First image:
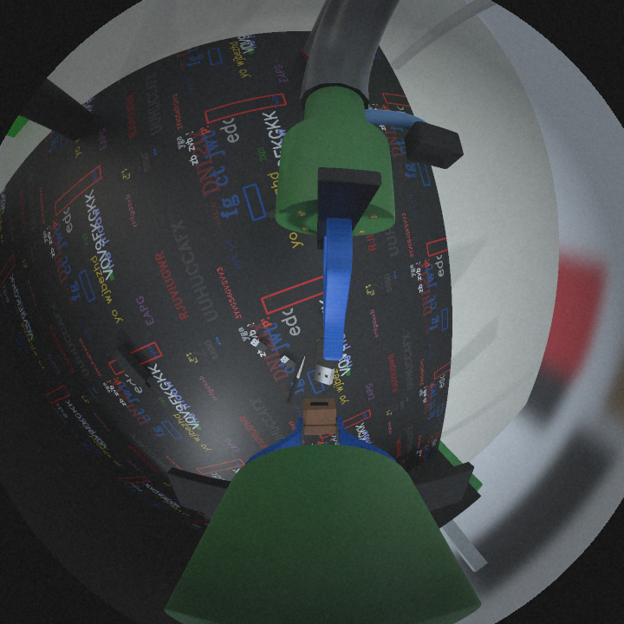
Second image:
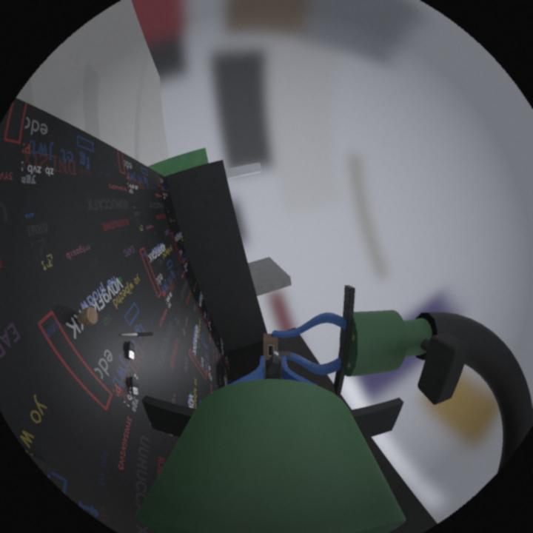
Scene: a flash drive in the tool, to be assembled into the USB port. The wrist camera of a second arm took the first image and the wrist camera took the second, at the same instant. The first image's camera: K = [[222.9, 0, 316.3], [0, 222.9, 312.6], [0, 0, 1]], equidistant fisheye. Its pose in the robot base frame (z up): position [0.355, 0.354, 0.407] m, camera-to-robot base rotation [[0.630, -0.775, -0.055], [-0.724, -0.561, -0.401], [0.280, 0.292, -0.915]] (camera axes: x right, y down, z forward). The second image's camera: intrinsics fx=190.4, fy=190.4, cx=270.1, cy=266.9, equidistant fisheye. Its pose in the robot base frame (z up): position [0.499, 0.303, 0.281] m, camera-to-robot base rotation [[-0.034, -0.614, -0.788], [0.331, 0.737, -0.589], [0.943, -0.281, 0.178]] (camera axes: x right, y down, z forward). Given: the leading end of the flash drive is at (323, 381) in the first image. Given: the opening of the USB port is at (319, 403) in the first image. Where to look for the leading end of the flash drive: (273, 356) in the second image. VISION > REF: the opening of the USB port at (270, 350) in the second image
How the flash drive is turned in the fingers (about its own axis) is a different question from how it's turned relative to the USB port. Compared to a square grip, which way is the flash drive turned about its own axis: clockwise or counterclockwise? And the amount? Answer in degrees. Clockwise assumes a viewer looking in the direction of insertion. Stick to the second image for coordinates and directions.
30 deg clockwise
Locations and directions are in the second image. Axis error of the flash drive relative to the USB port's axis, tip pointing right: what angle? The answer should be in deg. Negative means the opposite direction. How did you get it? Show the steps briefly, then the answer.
Tip at (273, 356)
20 mm back along its center line: (272, 364)
If it were straight, that would be at (274, 367)
The difference has a component of 1.2 px left
At about 1.17 px/mm, that's 1.2 / 1.17 = 1.0 mm
Its back end leans asin(1.0 / 20) = 3° that way, so its tip points right
Answer: +3
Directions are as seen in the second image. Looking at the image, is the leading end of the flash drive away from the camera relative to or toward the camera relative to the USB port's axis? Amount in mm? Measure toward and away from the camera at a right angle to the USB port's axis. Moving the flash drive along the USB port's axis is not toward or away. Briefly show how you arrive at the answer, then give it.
The second image: tip at (273, 356), USB port at (270, 350)
The first image: tip at (323, 381), USB port at (319, 403)
Let g be the gap along the axis, d the offset away from the second image's camera, and s the offset to the right in the second image
s ≈ 1.8 mm
In the second image it looks 6.2 mm out along the axis: 0.46 g + 0.89 d - 0.01 s = 6.2
In the first image it looks 14.8 mm out along the axis: 0.85 g - 0.05 d - 0.53 s = 14.8
Solving: g = 18.4 mm, d = -2.5 mm
Answer: 2.5 mm toward
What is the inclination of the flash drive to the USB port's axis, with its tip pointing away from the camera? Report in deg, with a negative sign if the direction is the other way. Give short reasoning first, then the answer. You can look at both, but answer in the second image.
Tip at (273, 356)
20 mm back along its center line: (272, 364)
If it were straight, that would be at (274, 367)
The difference has a component of 3.1 px toward the camera
At about 0.95 px/mm, that's 3.1 / 0.95 = 3.3 mm
Its back end leans asin(3.3 / 20) = 9° that way, so its tip points away from the camera
Answer: +9
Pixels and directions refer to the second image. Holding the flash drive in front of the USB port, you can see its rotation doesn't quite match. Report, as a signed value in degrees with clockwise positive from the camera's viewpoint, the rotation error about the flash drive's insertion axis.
+30 degrees
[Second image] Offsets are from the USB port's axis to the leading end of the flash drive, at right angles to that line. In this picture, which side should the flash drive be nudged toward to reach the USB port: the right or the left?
It should be nudged toward the left.
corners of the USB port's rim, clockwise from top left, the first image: (310, 402), (327, 401), (328, 405), (310, 405)
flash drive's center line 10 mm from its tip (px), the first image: (325, 368)
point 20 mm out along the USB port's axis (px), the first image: (318, 379)
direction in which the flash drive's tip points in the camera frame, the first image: [-0.14, 0.99, 0.09]
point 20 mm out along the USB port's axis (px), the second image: (271, 360)
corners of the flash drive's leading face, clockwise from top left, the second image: (274, 350), (278, 353), (272, 362), (268, 360)
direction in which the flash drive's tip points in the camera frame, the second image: [0.03, 0.12, 0.99]
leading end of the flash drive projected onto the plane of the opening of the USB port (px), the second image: (272, 348)
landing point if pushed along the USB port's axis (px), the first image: (323, 405)
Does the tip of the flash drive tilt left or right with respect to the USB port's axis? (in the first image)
left
